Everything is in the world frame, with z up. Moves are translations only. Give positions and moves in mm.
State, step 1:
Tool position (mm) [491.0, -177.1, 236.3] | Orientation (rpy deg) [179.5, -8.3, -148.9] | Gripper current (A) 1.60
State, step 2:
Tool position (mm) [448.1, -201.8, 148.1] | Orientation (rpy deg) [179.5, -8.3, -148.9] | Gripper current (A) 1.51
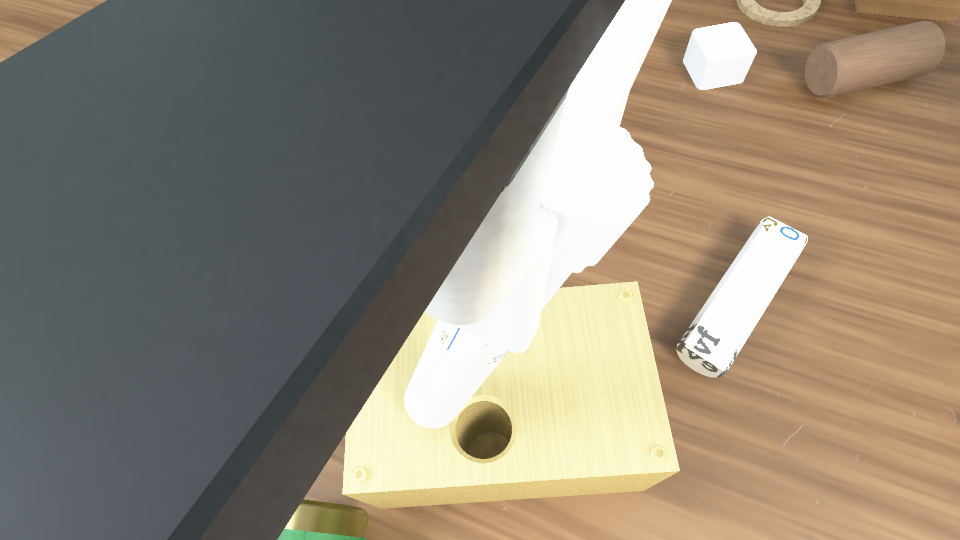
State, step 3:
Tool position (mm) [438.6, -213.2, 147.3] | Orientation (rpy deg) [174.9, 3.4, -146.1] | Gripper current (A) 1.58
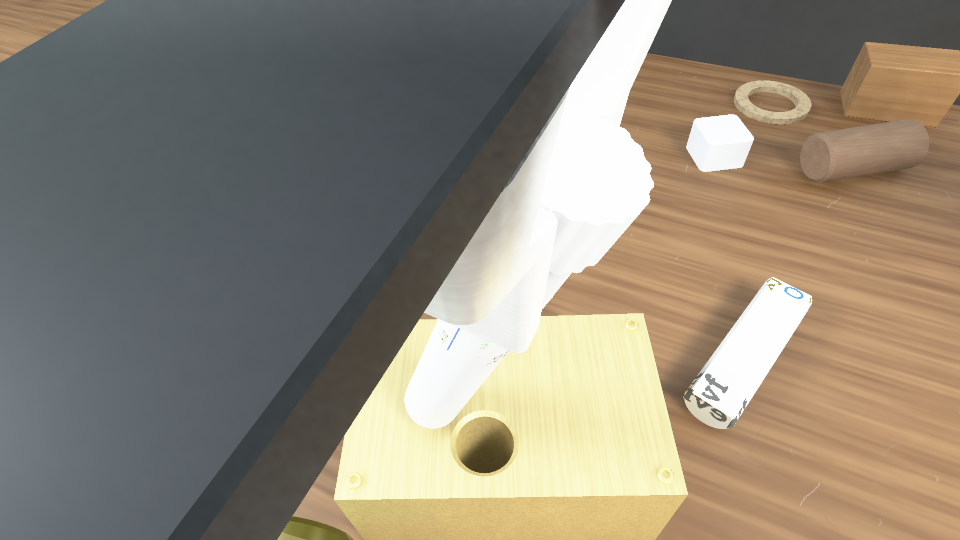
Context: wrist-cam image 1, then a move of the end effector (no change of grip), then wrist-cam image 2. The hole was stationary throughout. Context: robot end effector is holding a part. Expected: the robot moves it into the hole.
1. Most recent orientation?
[174.9, 3.4, -146.1]

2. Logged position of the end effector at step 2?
[448.1, -201.8, 148.1]

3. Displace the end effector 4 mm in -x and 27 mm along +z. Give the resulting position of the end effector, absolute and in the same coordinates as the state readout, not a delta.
[434.6, -213.2, 174.3]
